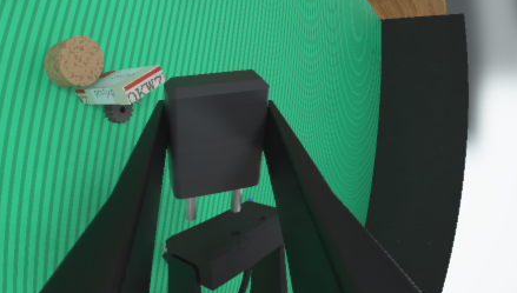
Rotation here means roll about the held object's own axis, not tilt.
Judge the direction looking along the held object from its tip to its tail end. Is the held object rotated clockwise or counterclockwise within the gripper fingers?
Clockwise
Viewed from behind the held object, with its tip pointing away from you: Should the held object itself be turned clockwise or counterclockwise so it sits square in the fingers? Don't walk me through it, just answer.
Clockwise
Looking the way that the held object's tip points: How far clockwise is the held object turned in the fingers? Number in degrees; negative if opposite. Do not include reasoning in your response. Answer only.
-15
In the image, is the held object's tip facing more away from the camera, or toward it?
Away
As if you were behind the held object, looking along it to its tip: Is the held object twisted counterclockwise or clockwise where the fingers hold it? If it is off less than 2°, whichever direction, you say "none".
Counterclockwise
